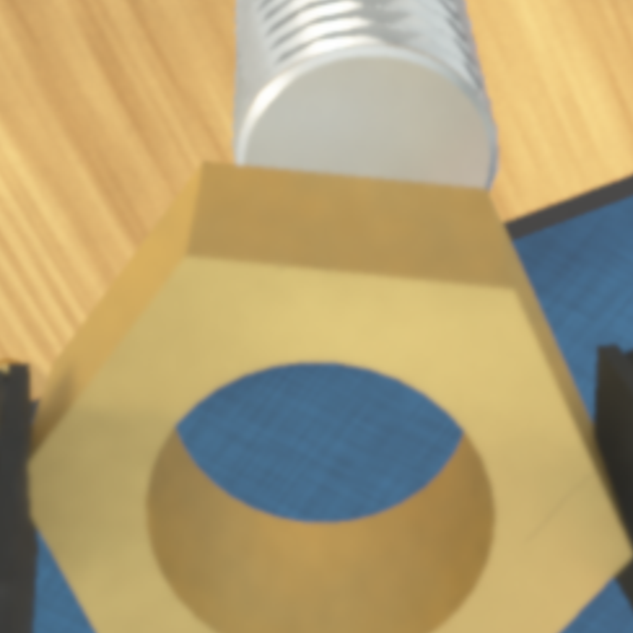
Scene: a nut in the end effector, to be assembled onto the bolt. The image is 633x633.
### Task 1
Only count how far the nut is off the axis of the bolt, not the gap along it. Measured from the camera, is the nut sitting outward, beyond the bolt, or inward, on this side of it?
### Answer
Outward
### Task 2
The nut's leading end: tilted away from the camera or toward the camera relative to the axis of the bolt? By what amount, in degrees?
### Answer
away, 10°
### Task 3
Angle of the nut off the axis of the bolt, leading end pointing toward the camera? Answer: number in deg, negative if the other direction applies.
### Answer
-10
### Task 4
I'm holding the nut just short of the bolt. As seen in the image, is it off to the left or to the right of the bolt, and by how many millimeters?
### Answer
To the left, 5 mm
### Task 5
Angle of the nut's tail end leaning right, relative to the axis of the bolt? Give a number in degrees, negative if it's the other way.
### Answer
-1
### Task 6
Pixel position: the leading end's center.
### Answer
(318, 391)
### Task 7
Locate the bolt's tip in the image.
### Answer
(366, 165)
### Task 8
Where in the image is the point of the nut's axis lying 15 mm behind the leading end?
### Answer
(318, 501)
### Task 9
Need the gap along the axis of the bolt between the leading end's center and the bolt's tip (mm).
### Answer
17 mm
